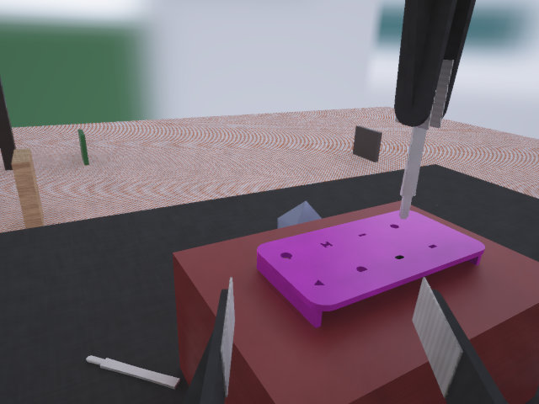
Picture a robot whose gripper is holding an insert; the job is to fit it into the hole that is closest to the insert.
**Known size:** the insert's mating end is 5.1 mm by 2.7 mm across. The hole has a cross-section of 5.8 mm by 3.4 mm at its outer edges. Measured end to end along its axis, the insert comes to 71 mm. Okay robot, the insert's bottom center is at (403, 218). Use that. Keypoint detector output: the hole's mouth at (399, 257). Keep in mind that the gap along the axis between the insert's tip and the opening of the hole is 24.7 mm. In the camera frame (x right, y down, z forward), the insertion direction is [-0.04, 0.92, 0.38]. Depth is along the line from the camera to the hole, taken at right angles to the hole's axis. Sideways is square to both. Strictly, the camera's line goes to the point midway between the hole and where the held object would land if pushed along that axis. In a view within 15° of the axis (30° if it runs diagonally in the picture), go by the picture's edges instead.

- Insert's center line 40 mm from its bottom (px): (416, 145)
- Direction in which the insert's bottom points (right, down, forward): [-0.04, 0.92, 0.38]
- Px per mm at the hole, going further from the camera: 0.8
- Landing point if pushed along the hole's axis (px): (395, 259)
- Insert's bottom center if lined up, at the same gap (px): (407, 217)
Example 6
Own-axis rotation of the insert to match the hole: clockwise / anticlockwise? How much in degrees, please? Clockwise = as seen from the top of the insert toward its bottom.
Can't tell exactly from this view: probably between 4 deg clockwise and 43 deg anticlockwise. A closer look or another angle would help.
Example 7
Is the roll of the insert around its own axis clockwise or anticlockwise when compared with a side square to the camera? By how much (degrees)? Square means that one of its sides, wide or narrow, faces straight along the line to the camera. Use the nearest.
Unclear from this view: somewhere between 2 deg anticlockwise and 48 deg anticlockwise. I'd look again from closer, or from another side.
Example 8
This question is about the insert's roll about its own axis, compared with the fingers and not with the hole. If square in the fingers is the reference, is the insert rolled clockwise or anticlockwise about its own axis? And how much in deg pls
Hard to tell from this view: probably between 37 deg clockwise and 10 deg anticlockwise. A closer look or another angle would help.
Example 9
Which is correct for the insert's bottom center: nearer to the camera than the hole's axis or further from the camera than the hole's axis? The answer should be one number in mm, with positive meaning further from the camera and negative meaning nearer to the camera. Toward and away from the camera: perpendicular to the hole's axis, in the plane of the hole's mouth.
-2.9
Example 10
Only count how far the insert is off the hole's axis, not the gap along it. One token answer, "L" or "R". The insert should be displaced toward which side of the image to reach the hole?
R
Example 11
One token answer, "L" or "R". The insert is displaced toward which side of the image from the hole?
L
